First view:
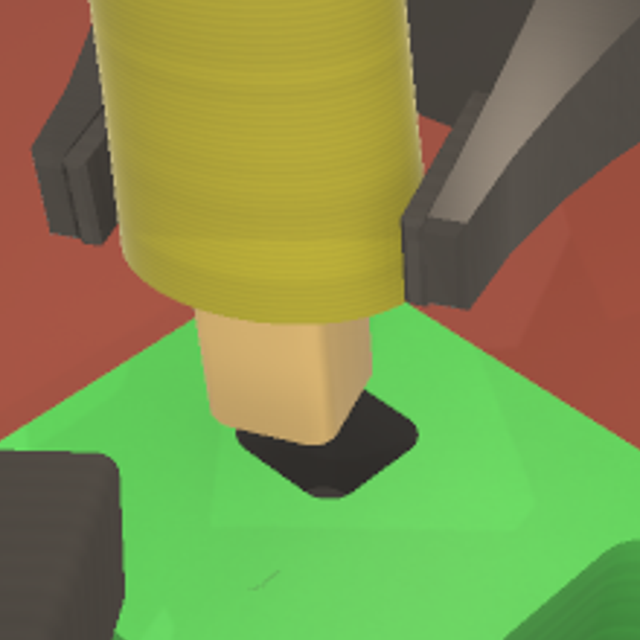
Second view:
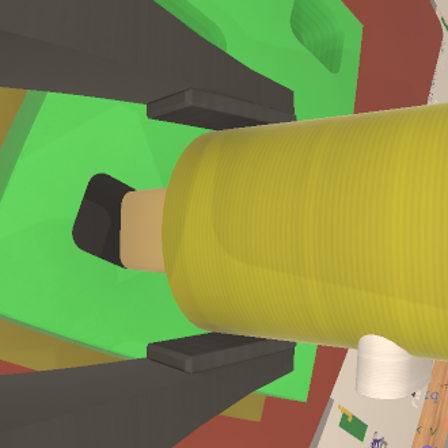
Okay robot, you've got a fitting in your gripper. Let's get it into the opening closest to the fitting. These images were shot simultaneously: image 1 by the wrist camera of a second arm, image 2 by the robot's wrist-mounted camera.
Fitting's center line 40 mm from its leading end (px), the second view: (371, 231)
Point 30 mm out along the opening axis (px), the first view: (333, 170)
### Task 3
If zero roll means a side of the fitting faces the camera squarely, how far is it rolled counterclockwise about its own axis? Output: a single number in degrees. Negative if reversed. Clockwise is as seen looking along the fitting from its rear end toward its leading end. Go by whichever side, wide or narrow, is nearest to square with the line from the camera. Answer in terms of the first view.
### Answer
-28
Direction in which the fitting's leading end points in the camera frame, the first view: [0.05, 0.67, 0.74]
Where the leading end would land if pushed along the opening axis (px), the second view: (129, 234)
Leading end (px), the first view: (293, 394)
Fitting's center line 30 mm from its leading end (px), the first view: (258, 107)
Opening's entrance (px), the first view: (327, 433)
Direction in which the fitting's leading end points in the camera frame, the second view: [-0.70, 0.00, 0.71]
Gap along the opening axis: 6.7 mm
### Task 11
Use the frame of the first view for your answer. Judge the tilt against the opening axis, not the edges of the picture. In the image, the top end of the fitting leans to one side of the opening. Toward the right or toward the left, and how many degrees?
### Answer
Toward the left, 5°
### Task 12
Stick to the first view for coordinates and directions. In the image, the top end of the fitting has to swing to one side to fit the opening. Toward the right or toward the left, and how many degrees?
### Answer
Toward the right, 5°
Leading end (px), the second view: (151, 231)
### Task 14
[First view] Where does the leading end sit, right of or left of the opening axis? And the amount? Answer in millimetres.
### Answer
Left, 3.2 mm
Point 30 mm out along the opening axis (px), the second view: (236, 193)
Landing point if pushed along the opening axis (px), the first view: (292, 446)
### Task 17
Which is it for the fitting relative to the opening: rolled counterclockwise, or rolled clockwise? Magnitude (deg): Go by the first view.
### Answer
Counterclockwise, 21 deg
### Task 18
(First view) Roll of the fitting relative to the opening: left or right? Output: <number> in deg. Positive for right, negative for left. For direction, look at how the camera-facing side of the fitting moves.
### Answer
21
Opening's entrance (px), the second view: (115, 221)
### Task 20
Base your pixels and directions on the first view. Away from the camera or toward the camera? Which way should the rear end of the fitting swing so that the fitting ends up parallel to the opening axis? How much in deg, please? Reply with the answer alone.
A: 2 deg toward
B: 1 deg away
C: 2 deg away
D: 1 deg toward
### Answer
A
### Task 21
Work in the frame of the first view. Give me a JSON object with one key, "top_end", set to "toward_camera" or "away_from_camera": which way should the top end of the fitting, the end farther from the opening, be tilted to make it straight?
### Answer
{"top_end": "toward_camera"}
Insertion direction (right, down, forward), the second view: [-0.70, 0.10, 0.71]
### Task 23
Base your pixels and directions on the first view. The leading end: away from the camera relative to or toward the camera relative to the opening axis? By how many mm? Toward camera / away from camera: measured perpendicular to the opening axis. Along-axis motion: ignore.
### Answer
Toward, 1.8 mm
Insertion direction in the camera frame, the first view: [-0.05, 0.65, 0.76]
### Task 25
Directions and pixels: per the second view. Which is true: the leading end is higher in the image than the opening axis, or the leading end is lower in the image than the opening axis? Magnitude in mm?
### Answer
Lower, 2.8 mm
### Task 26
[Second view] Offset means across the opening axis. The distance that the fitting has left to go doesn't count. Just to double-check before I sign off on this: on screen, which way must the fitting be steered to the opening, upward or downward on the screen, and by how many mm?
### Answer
Upward, 2.8 mm
